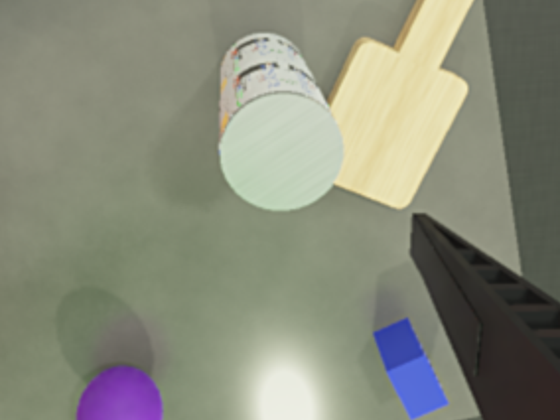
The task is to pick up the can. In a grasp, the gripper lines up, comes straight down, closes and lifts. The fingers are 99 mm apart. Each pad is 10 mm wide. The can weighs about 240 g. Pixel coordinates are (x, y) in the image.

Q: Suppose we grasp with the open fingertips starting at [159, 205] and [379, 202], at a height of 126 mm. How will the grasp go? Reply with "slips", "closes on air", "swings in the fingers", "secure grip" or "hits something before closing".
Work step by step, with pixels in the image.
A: Way in: clear.
The fingers overlap it by 8 mm from their tips.
They meet a corner or a slope.
That's too steep for friction to hold.
Answer: slips
